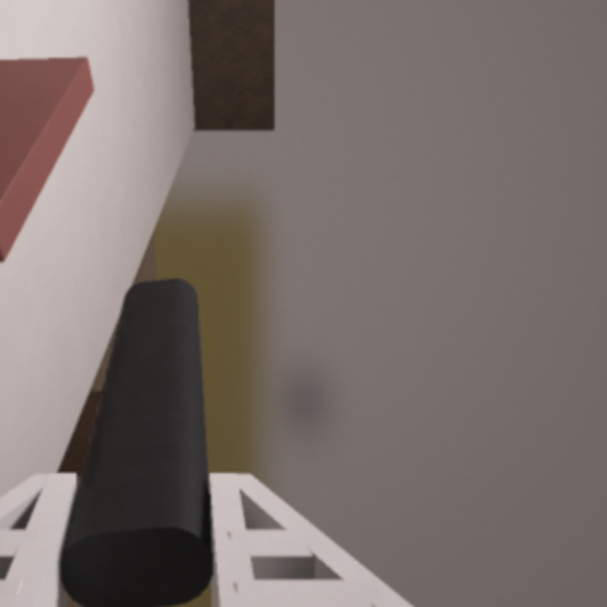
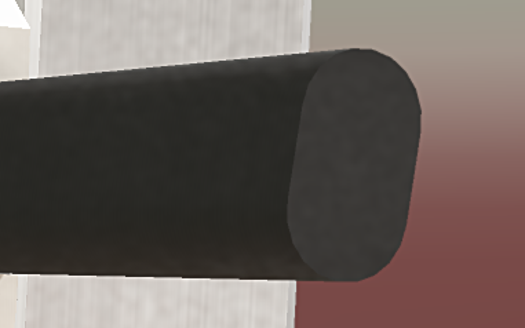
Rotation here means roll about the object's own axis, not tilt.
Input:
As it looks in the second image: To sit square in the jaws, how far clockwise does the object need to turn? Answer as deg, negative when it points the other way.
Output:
-6.7
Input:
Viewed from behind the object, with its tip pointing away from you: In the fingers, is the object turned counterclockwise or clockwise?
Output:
Counterclockwise
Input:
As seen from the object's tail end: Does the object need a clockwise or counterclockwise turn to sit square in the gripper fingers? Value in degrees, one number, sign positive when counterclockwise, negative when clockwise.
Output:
-6.7
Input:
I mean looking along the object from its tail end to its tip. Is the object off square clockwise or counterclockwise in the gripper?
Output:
Counterclockwise
